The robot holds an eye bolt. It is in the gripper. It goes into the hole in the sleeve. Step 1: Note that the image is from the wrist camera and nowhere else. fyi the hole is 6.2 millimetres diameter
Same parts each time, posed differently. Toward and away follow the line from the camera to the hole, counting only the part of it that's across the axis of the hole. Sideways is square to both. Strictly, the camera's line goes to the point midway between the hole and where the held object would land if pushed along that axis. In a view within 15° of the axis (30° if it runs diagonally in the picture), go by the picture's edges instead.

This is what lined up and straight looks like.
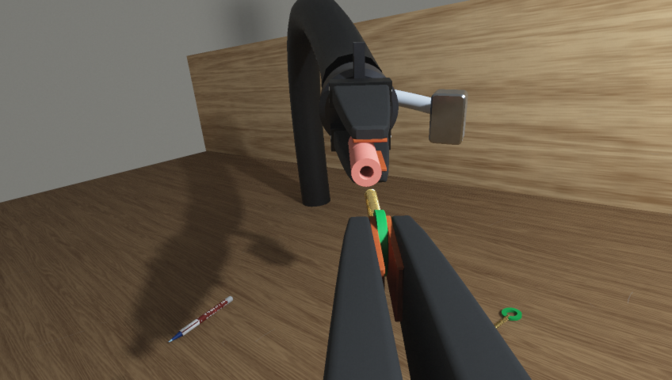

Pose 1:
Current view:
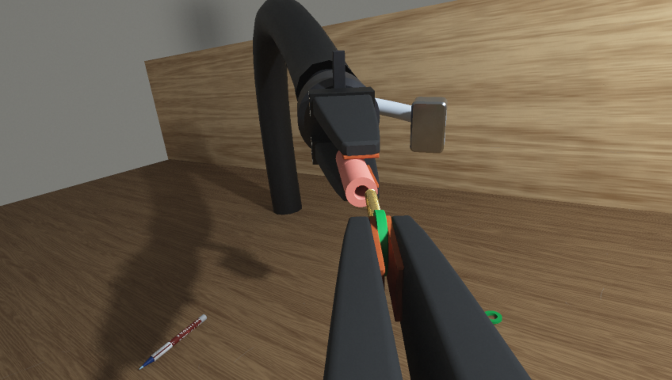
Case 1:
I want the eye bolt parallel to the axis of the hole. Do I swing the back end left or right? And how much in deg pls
5° right
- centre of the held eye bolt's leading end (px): [370, 194]
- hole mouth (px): [361, 192]
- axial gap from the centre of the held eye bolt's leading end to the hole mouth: 10.8 mm
